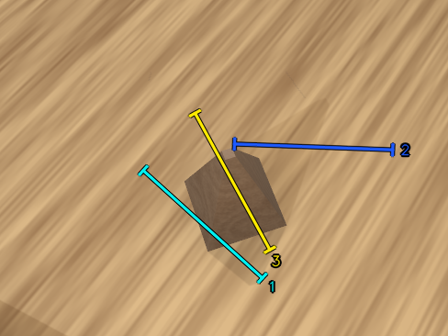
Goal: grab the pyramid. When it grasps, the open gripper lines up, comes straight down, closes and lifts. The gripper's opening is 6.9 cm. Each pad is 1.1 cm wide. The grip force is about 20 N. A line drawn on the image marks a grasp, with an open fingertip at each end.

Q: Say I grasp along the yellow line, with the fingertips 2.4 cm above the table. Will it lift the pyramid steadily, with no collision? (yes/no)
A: yes
